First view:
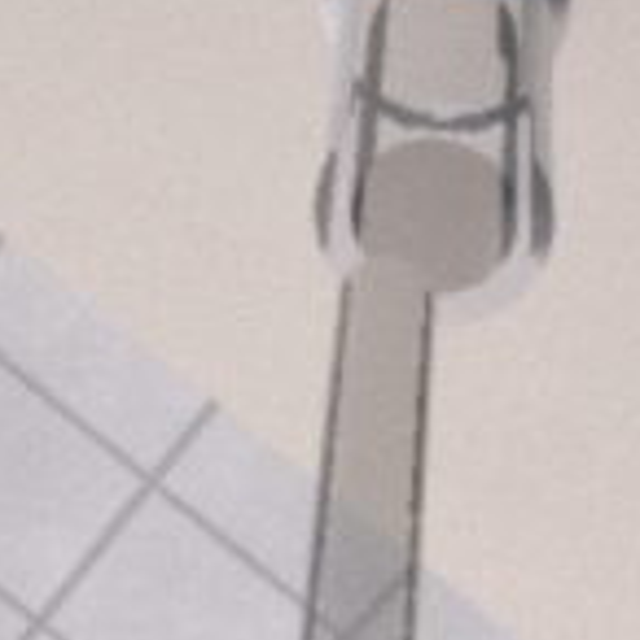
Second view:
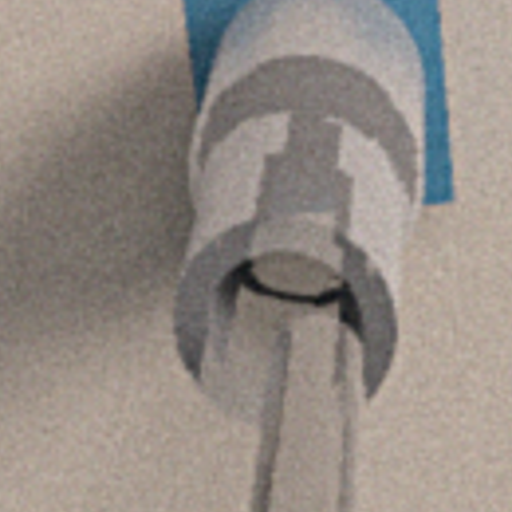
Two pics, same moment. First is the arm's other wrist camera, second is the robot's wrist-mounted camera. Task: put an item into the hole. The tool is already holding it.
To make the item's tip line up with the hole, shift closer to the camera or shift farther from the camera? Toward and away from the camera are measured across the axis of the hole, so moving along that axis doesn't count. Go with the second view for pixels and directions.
farther

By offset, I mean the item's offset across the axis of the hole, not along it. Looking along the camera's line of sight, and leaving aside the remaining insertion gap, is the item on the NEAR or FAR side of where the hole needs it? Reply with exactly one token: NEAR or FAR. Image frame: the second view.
NEAR

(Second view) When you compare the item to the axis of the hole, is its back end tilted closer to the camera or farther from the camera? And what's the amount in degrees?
0°
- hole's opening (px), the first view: [434, 217]
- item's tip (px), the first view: [386, 301]
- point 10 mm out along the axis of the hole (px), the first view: [431, 284]
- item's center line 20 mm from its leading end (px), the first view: [374, 451]
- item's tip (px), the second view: [316, 359]
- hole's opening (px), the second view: [285, 327]
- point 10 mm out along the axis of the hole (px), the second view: [279, 371]
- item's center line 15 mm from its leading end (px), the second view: [310, 433]
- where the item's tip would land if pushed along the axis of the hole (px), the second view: [322, 310]
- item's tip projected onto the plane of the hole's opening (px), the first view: [392, 227]
